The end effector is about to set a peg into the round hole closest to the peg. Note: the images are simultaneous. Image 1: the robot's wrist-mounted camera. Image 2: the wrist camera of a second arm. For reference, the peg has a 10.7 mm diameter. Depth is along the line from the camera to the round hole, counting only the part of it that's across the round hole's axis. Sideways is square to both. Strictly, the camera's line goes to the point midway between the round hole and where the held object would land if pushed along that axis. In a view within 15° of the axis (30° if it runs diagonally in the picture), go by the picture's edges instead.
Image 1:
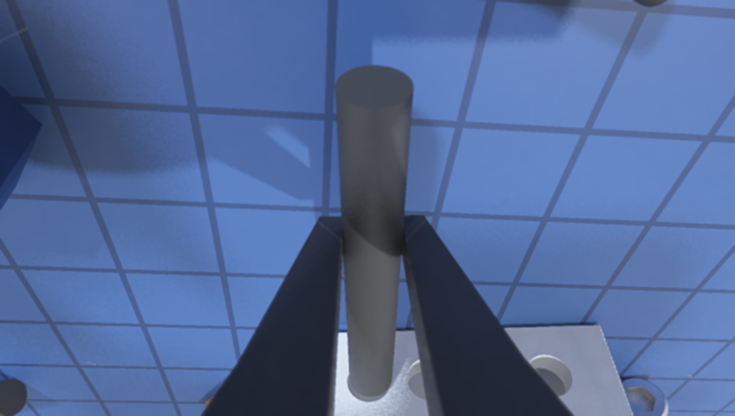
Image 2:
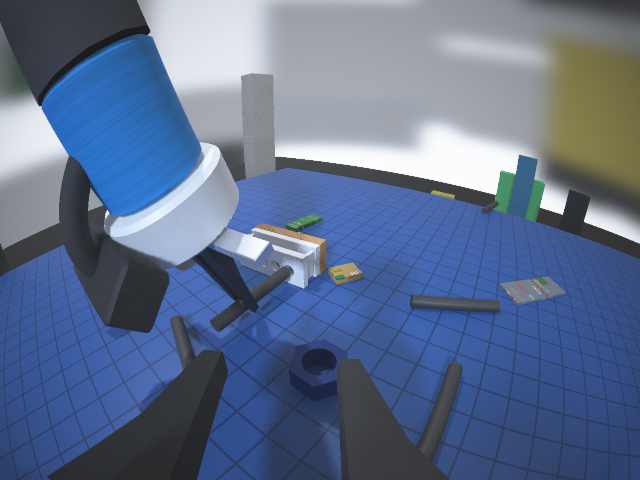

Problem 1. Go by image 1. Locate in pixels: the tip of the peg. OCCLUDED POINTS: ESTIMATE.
[370, 375]
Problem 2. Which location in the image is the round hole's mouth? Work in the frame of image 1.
[368, 380]
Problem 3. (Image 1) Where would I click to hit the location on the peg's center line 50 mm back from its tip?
[372, 242]
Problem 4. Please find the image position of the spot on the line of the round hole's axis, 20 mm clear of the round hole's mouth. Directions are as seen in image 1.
[366, 339]
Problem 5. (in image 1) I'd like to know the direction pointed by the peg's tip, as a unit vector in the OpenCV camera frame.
[0.00, 0.70, 0.71]
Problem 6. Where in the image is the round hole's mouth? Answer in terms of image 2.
[288, 270]
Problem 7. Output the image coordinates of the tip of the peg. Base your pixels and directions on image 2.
[285, 271]
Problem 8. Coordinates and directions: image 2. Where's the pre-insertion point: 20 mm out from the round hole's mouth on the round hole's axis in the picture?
[274, 281]
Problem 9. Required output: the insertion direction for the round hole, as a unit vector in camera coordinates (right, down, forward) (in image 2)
[0.50, -0.39, 0.78]
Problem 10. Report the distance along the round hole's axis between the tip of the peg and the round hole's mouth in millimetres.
3.6 mm
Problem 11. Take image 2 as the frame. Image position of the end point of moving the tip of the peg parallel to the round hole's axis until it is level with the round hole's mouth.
[288, 270]
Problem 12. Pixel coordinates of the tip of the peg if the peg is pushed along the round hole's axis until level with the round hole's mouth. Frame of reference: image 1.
[370, 382]
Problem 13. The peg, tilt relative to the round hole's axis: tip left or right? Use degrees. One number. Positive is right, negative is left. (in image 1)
-2
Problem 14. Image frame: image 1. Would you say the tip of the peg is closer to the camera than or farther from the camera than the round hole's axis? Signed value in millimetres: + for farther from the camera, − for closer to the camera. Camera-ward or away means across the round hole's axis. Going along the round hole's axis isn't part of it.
-0.5
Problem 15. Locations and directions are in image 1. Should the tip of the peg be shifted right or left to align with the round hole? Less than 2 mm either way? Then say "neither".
neither
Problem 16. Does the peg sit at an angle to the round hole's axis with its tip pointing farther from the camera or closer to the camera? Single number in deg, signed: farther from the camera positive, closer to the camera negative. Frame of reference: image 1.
0
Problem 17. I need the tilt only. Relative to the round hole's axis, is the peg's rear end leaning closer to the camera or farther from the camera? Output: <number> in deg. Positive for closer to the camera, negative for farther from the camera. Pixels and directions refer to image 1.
0
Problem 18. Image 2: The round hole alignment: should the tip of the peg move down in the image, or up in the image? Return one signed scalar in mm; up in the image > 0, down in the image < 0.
-0.7
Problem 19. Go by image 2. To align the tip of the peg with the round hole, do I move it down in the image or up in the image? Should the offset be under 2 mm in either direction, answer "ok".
ok
